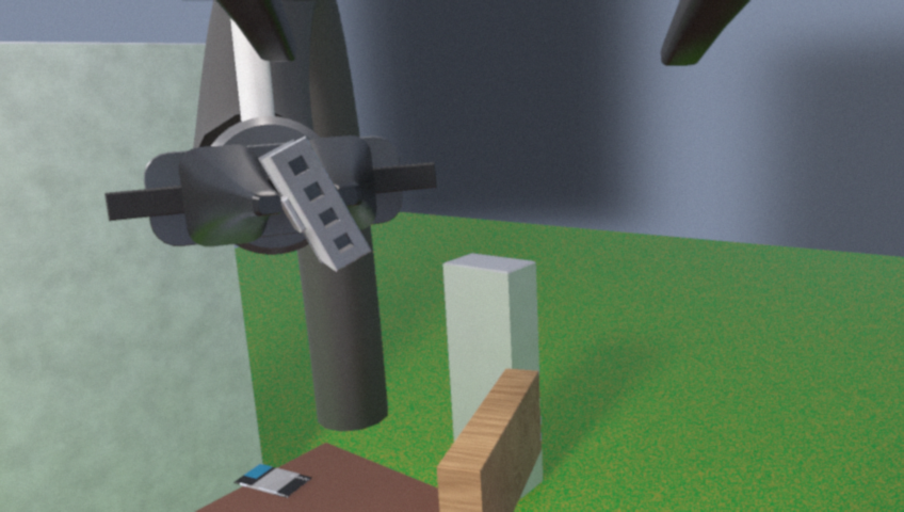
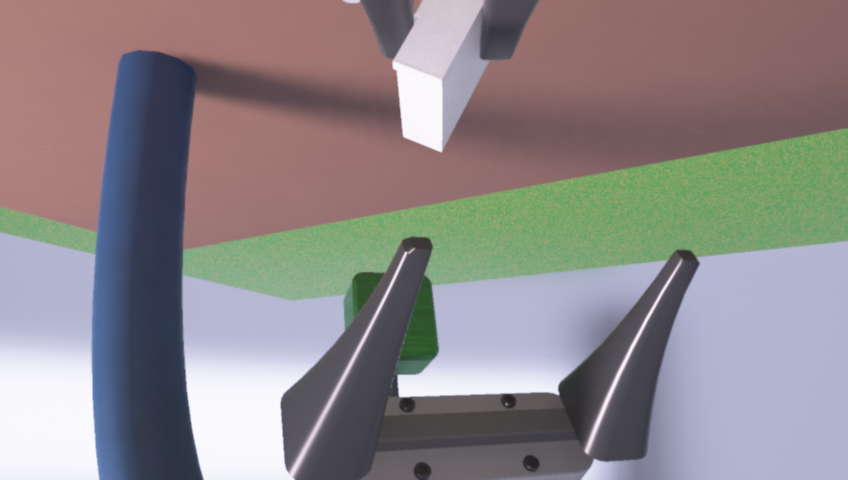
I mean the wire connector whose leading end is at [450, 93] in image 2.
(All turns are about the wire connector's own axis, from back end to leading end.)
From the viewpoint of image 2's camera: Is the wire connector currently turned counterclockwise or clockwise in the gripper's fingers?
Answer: clockwise
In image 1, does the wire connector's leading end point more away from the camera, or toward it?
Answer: toward
